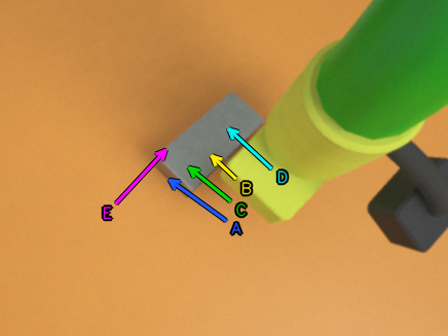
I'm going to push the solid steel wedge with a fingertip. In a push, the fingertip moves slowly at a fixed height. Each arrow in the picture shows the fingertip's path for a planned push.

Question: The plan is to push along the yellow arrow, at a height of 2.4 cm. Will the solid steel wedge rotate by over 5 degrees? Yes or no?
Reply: No
